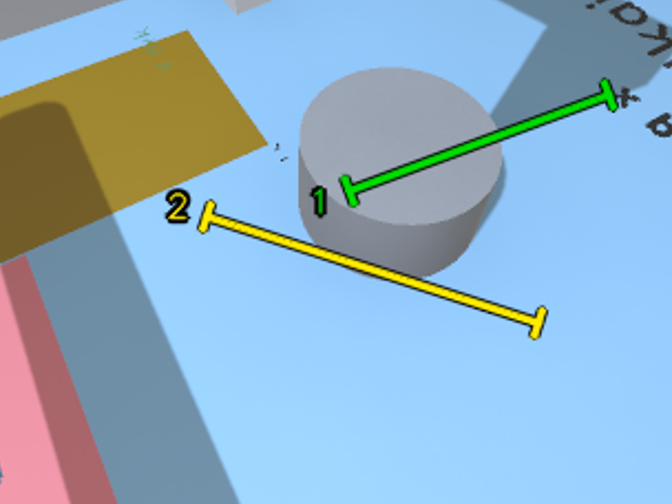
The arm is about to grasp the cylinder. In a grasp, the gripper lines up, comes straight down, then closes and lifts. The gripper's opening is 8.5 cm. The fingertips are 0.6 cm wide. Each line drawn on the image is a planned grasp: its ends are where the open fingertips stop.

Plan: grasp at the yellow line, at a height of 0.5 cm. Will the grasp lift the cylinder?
No
